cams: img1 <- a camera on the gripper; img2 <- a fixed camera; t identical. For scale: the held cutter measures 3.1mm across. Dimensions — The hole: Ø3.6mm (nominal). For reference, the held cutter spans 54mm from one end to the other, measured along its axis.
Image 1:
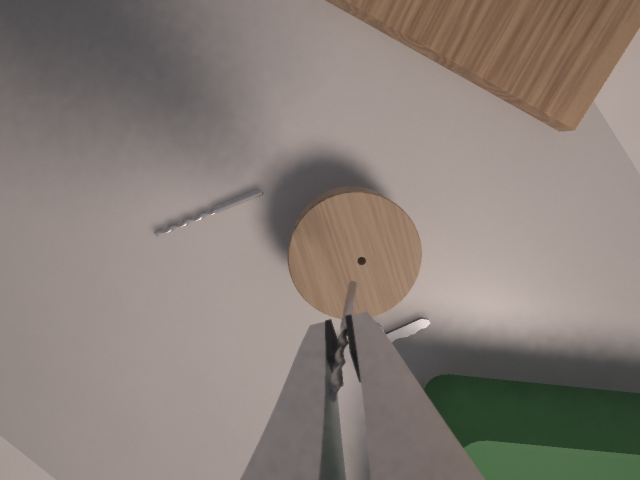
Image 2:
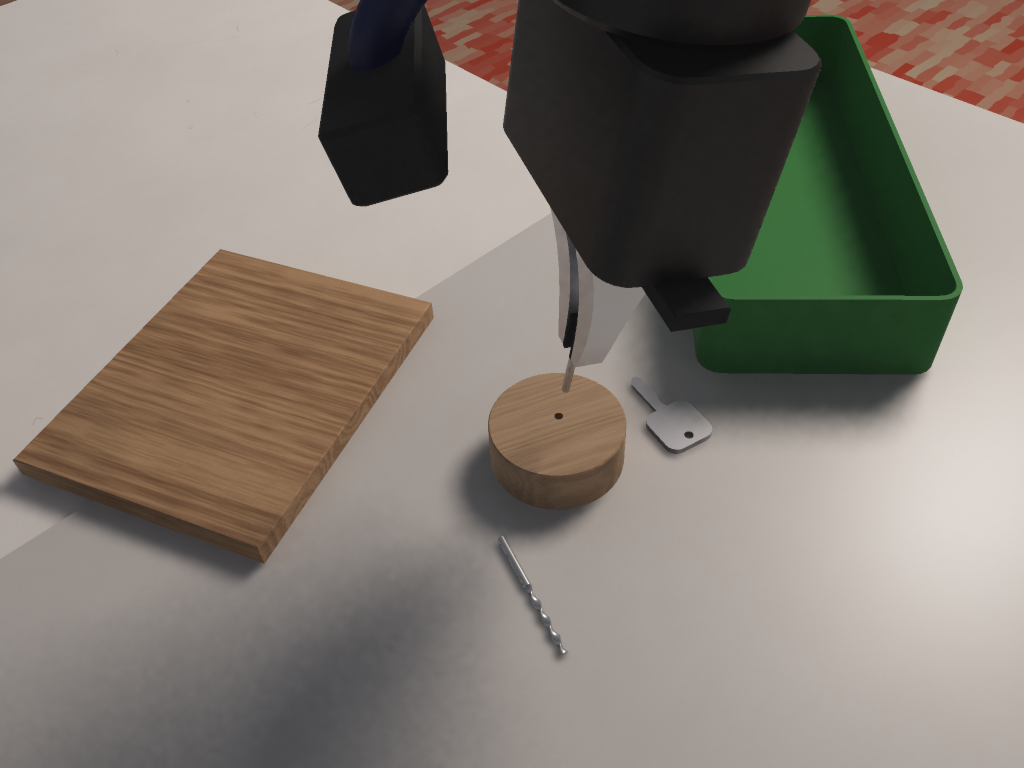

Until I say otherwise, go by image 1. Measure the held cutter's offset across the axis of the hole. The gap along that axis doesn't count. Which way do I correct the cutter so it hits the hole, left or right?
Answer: right
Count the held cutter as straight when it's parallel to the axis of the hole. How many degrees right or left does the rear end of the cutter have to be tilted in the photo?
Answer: 11° right.
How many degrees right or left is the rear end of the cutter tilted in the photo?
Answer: 11° left.
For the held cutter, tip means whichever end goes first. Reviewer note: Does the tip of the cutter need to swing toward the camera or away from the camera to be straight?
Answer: The tip needs to swing 3° away from the camera.
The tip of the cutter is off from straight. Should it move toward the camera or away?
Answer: away
